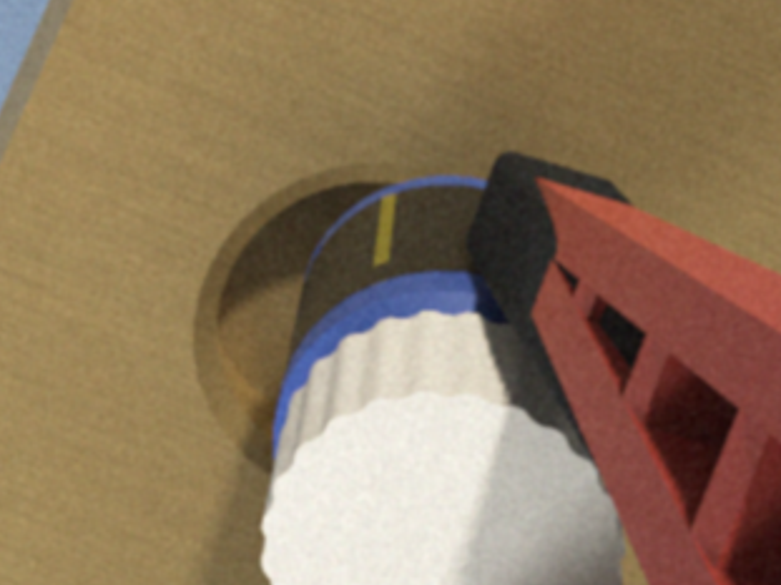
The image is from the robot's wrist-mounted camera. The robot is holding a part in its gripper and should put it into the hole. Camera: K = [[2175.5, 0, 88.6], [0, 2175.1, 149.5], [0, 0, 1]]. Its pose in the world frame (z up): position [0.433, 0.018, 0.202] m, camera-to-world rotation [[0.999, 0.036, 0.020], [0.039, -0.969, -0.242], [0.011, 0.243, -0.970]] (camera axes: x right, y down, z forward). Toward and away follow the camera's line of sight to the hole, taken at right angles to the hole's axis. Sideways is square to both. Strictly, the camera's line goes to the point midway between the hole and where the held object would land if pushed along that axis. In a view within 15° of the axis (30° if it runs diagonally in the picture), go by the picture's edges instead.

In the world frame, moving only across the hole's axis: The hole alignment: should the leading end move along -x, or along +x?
-x

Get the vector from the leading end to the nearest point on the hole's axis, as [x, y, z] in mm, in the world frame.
[-4.5, -5.1, 0.0]

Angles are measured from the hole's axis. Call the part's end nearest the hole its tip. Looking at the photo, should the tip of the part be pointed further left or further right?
It should be pointed further left.

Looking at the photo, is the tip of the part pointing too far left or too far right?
It's pointing too far right.

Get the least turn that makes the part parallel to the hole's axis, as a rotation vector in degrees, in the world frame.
[-5, 10, 0]

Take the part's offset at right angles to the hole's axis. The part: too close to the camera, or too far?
Too close

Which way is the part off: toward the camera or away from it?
Toward the camera, 2 mm.
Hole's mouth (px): (371, 335)
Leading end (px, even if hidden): (449, 306)
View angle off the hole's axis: 20 deg
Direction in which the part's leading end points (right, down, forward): [0.17, -0.31, 0.94]

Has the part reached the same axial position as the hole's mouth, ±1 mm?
No
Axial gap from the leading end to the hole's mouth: 8 mm
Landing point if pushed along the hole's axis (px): (433, 276)
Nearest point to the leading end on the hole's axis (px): (384, 368)
